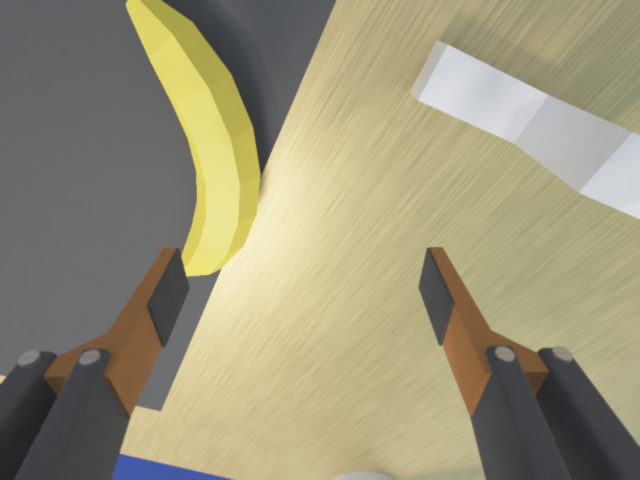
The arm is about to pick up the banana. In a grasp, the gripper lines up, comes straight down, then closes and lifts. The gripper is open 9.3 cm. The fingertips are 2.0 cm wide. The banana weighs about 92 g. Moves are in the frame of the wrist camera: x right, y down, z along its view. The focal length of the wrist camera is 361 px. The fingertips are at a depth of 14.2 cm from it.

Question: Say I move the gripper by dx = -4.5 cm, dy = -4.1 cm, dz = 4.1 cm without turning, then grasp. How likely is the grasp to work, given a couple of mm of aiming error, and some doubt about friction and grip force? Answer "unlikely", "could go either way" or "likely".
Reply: could go either way

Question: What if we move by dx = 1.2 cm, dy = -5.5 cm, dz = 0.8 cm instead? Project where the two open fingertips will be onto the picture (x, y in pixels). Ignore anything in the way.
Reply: (222, 133) and (446, 134)

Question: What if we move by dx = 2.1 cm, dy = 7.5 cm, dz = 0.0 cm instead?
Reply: (239, 460) and (476, 457)
